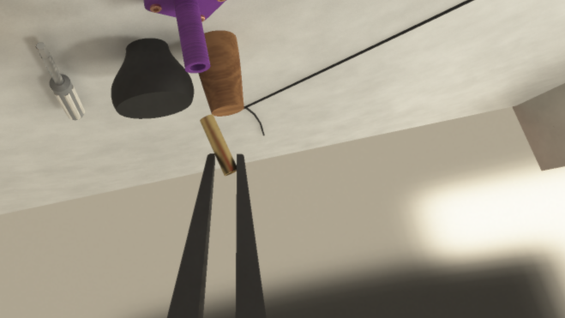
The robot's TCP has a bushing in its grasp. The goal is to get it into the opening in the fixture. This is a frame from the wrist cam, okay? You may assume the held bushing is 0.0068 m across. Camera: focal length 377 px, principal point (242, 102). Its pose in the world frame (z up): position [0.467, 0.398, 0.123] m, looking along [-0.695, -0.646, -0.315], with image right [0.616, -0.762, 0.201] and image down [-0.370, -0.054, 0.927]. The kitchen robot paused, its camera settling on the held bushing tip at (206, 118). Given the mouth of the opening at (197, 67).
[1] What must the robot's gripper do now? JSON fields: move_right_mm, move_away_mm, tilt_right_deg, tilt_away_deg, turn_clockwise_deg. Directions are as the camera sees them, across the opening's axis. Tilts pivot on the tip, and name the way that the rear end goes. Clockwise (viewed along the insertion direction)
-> {"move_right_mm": 0.1, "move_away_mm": -1.3, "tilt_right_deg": -13, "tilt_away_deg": 0, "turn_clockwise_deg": 0}
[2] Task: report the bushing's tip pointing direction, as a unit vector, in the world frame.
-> [-0.13, 0.19, -0.97]
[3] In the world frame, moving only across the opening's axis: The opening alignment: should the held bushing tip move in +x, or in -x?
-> +x
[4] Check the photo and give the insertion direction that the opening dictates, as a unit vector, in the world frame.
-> [0.00, 0.00, -1.00]
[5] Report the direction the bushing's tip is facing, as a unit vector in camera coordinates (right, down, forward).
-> [-0.42, -0.86, 0.28]
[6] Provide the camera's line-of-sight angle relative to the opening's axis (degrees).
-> 65.2 deg
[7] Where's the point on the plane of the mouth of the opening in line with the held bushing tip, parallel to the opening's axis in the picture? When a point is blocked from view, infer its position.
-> (197, 68)
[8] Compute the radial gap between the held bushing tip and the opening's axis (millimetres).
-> 1 mm
